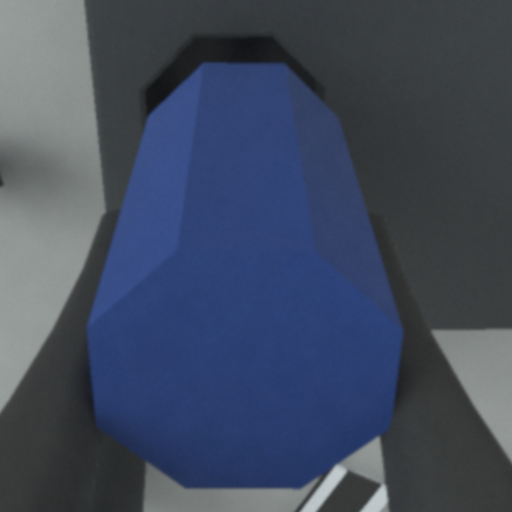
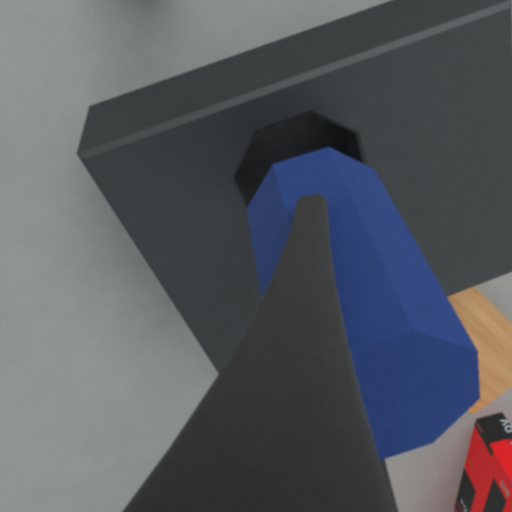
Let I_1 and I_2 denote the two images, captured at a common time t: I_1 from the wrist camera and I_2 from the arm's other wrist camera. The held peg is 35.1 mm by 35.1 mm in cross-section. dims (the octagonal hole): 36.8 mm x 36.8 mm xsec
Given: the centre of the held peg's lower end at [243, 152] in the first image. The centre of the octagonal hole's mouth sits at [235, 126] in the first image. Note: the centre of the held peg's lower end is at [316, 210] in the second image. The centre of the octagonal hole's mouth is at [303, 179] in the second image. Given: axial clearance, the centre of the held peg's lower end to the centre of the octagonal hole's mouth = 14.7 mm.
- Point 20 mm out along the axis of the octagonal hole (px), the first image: [233, 163]
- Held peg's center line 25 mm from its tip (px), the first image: [243, 217]
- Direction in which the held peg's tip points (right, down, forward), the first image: [0.00, -0.45, 0.89]
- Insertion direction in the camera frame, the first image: [0.01, -0.40, 0.91]
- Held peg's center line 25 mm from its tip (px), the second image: [337, 269]
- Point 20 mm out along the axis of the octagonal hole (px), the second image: [319, 216]
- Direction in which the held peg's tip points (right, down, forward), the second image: [-0.22, -0.59, 0.77]
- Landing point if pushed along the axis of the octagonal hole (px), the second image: [304, 183]
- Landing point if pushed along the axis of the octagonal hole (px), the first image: [243, 126]
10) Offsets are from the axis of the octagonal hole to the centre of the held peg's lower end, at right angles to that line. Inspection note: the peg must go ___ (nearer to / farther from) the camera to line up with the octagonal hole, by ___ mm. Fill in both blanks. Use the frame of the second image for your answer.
Nearer to, 2 mm
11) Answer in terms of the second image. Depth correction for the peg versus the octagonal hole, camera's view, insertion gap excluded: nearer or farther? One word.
nearer
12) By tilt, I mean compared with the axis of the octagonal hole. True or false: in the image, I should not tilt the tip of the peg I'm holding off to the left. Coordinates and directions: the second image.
False
